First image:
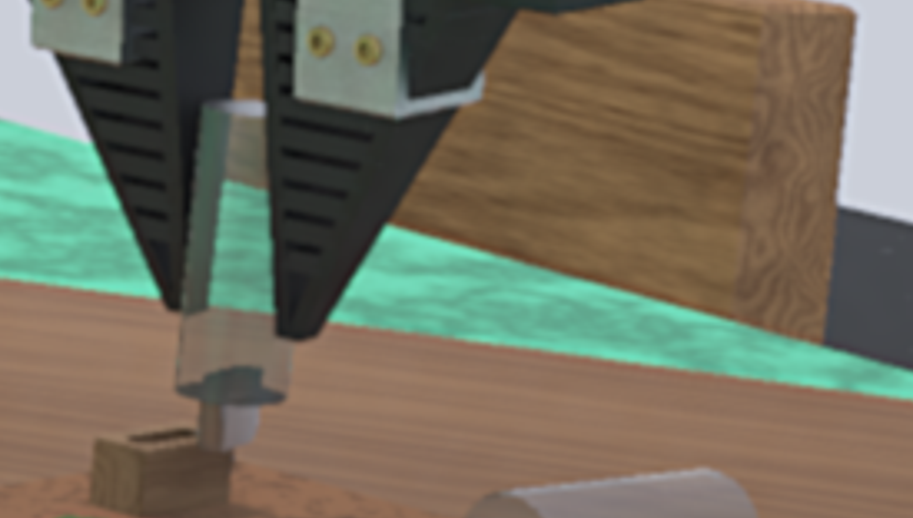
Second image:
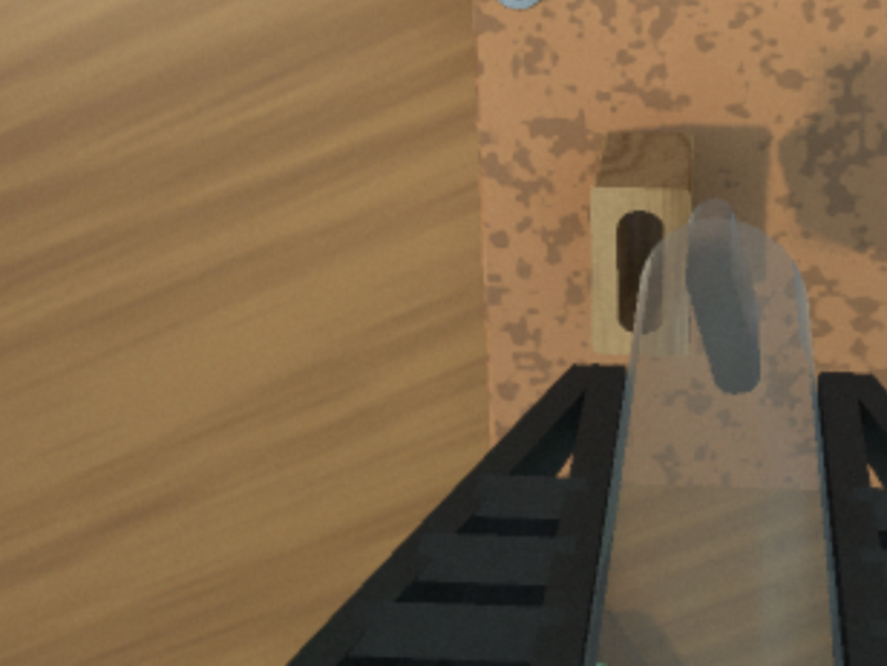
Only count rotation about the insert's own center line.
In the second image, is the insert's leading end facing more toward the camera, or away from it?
away
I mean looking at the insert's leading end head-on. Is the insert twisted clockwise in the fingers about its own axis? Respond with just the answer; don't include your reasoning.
yes
